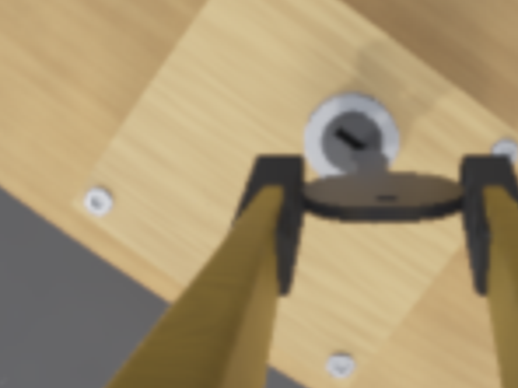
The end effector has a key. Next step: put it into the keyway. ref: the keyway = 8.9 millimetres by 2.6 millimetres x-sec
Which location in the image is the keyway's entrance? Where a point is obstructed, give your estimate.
[352, 141]
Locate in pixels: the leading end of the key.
[370, 153]
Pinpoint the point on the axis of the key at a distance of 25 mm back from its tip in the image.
[377, 176]
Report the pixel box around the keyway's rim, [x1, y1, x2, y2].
[332, 125, 371, 157]
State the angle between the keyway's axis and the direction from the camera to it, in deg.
10
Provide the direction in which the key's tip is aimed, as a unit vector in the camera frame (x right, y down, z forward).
[-0.07, -0.15, 0.99]
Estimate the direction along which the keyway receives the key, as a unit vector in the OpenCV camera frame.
[-0.08, -0.15, 0.98]
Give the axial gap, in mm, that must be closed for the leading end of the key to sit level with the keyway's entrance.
Hard to tell when looking along the axis: probably 0 to 5 mm. A side view would help.
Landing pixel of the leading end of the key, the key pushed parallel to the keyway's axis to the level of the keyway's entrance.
[369, 151]
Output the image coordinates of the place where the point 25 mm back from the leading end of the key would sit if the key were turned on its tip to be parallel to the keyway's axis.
[378, 176]
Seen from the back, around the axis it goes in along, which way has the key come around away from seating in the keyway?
Counterclockwise
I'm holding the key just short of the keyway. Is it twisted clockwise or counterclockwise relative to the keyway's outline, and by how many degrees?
Counterclockwise, 37 degrees.
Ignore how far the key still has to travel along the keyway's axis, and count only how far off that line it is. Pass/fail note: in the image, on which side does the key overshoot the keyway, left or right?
Right
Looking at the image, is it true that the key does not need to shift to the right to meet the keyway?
Yes
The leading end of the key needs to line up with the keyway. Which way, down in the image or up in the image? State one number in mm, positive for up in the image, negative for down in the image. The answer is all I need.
2.4
